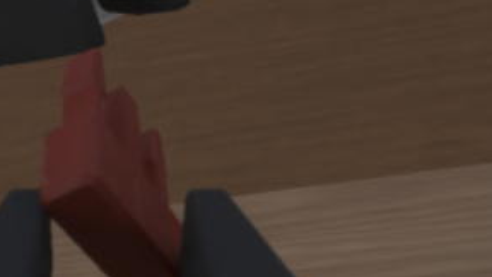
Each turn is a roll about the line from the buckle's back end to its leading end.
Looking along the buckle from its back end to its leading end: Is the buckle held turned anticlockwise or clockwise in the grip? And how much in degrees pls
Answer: 31.5° anticlockwise
